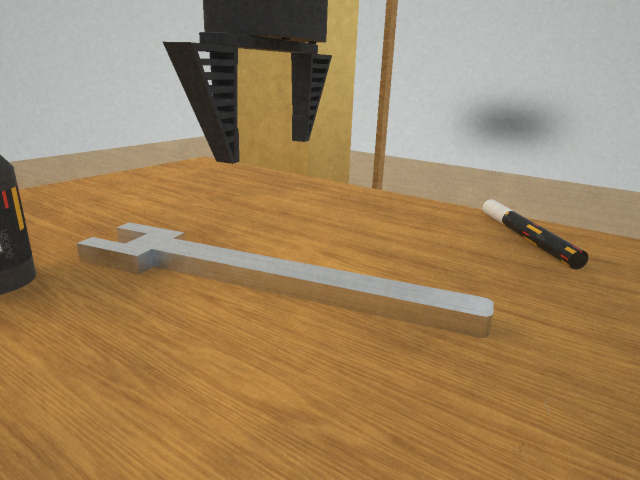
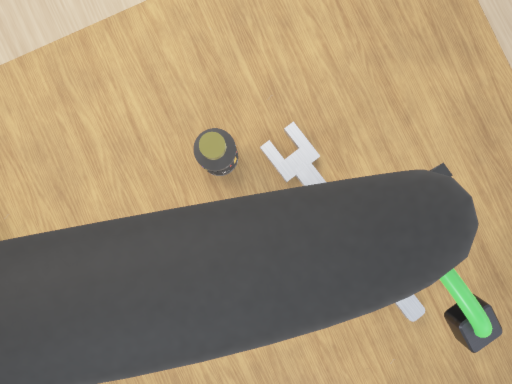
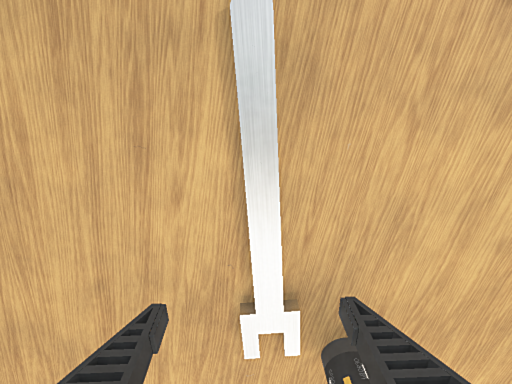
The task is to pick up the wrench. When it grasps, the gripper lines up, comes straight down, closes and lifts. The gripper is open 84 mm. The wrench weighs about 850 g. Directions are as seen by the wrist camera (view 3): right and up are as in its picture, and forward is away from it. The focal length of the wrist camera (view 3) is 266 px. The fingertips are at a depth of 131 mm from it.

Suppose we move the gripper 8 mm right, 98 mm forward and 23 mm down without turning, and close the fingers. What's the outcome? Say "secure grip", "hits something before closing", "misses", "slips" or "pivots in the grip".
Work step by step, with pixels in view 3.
Open fingertips: [215, 286] and [313, 283]
Their height above the table: 7 mm
Way in: clear.
The fingers overlap it by 7 mm from their tips.
Width at the pads: 24 mm
Once gripped, the pads press on it head-on.
Weight: about 850 g
Center of mass: [264, 234], 49 mm horizontally from the middle of where it's gripped
That's more twist than the pads can resist.
Answer: pivots in the grip

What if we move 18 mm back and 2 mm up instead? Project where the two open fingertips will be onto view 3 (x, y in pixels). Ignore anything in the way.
[153, 324] and [351, 317]
